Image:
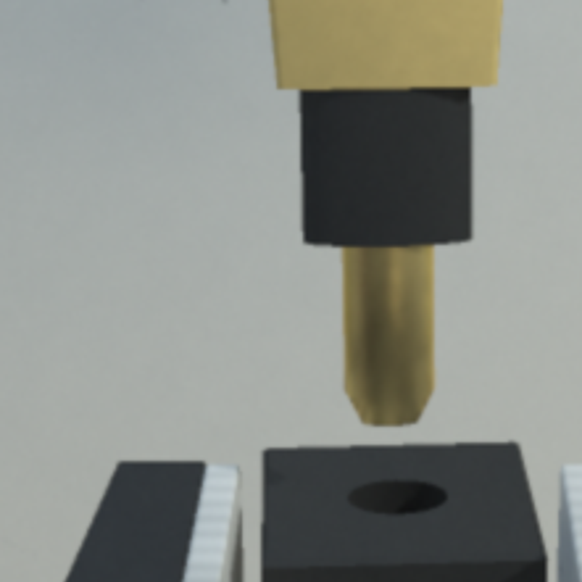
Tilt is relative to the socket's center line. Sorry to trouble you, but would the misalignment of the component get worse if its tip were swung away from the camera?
No
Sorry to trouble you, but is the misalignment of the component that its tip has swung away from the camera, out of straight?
No
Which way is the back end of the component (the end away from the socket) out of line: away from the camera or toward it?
Away from the camera
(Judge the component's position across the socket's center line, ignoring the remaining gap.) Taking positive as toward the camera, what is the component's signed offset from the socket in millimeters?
+1.9 mm
